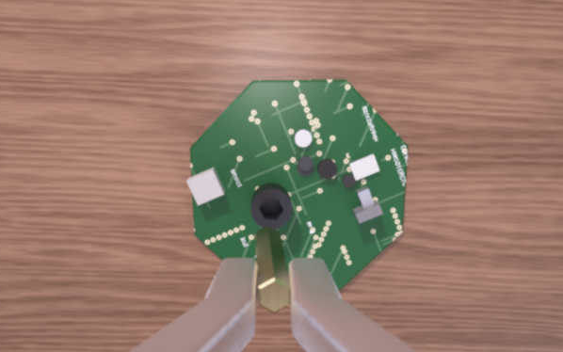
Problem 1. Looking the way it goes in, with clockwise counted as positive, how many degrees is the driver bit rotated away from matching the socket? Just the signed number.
+23

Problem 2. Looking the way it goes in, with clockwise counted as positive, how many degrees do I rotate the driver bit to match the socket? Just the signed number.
-23

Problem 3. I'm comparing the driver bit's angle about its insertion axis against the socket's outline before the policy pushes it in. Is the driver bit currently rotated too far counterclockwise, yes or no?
No.

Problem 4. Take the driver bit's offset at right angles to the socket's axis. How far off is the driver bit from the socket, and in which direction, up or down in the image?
2 mm down

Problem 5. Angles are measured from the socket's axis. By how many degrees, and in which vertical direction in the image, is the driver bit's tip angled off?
2° down

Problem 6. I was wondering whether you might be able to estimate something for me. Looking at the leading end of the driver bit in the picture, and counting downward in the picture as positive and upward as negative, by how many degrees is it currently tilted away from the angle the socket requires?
+2°

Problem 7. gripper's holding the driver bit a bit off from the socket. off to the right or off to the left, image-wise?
to the left

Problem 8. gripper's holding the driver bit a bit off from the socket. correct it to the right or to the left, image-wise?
to the right

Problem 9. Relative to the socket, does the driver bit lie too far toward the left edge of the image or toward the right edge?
It lies too far toward the left edge.
